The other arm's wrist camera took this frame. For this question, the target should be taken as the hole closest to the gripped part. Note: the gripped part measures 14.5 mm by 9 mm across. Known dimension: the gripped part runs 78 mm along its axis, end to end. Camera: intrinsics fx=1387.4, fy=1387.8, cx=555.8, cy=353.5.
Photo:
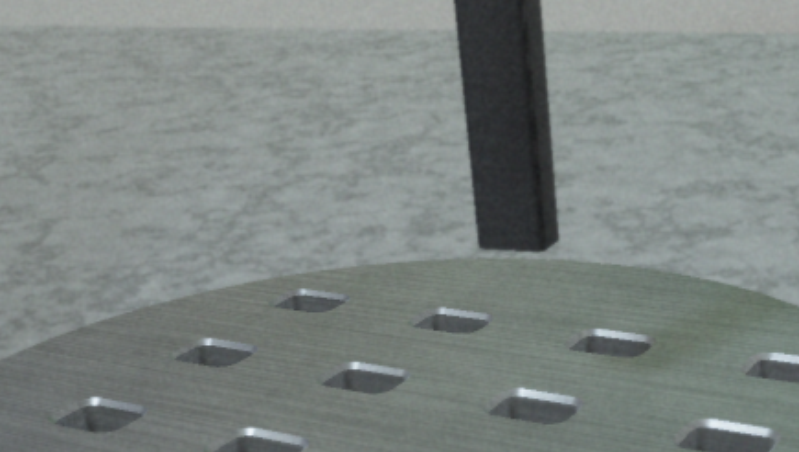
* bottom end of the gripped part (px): [518, 244]
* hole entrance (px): [533, 405]
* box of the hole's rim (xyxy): [482, 389, 582, 423]
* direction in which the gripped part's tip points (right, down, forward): [0.07, 0.93, 0.37]
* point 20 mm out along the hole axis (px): [527, 314]
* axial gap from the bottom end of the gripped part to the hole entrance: 35.0 mm
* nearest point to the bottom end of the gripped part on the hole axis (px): [522, 242]
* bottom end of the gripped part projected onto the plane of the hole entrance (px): [530, 408]
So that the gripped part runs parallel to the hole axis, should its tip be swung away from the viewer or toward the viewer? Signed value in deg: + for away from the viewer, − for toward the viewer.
1
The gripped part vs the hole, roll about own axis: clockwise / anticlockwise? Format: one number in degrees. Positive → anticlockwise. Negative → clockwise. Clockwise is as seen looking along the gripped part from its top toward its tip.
5
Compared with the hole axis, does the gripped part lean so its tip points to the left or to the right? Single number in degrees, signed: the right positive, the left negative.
1
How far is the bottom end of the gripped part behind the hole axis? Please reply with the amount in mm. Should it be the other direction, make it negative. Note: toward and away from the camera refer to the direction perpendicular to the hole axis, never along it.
-1.0
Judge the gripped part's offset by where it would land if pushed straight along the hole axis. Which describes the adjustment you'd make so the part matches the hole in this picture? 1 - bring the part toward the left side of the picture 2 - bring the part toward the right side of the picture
2
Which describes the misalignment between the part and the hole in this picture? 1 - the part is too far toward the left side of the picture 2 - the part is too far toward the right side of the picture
1
